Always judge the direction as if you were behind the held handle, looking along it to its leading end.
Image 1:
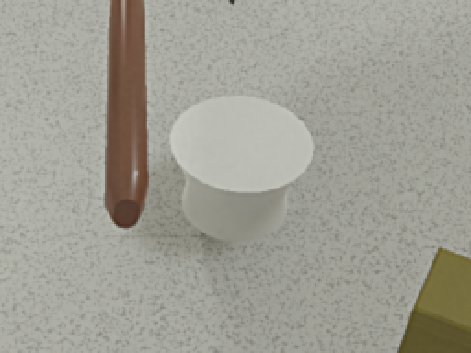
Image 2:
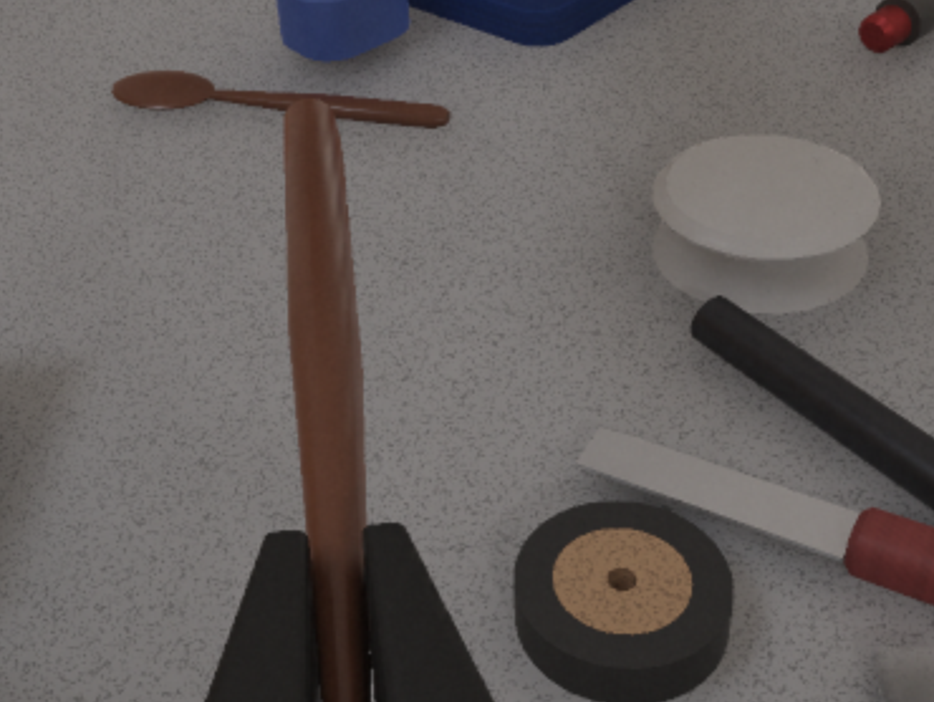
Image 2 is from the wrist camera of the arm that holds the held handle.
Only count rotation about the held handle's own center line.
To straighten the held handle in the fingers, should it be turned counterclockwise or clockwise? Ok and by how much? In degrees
clockwise, 9°
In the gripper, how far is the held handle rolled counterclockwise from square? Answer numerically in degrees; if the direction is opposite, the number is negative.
9
